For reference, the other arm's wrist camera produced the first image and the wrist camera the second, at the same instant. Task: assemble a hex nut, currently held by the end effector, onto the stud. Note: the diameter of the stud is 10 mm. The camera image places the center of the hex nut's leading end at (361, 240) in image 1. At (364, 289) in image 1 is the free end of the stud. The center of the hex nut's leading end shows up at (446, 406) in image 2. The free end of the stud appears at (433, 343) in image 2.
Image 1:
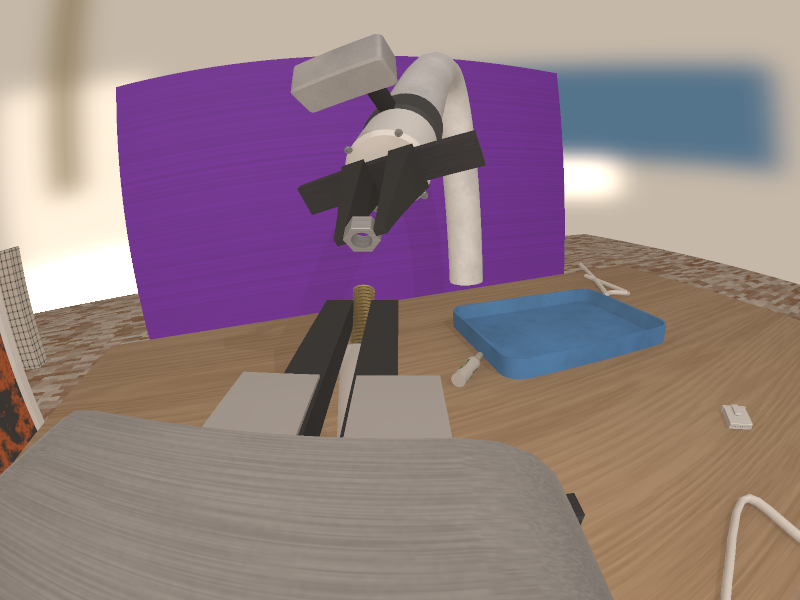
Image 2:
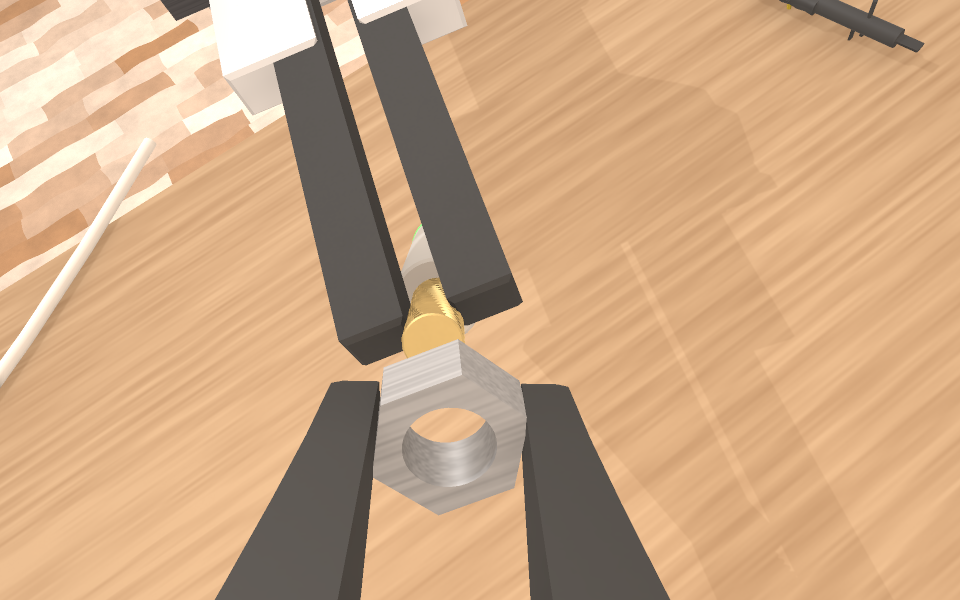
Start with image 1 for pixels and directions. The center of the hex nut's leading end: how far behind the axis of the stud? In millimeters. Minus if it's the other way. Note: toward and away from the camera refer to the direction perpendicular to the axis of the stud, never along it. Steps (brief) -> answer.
Image 1: leading end at (361, 240), stud at (364, 289)
Image 2: leading end at (446, 406), stud at (433, 343)
Let g be the gap along the axis, d the offset away from image 1's camera, and s the offset to the right in image 1
s ≈ -2.3 mm
In image 1 it looks 23.4 mm out along the axis: 0.89 g - 0.45 d = 23.4
In image 2 it looks 7.3 mm out along the axis: 0.29 g + 0.79 d + 0.54 s = 7.3
Solving: g = 26.8 mm, d = 1.0 mm
Answer: 1.0

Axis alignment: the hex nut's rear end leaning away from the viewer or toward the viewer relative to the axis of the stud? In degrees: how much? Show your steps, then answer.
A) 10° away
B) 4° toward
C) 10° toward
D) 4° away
Leading end at (361, 240)
10 mm back along its center line: (363, 226)
If it were straight, that would be at (362, 223)
The difference has a component of 2.2 px away from the viewer
At about 1.19 px/mm, that's 2.2 / 1.19 = 1.8 mm
Its rear end leans asin(1.8 / 10) = 10° that way, so its leading end points toward the viewer
Answer: A

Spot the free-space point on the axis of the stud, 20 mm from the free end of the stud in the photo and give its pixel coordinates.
(365, 251)

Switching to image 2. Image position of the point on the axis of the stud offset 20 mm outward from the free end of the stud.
(428, 388)

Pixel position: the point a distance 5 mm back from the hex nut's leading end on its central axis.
(448, 430)

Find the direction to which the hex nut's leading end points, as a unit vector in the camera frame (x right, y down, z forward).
[-0.08, -0.41, 0.91]

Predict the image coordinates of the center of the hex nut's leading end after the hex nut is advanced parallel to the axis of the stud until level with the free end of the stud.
(449, 342)

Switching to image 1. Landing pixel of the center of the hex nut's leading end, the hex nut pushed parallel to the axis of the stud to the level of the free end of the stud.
(358, 290)
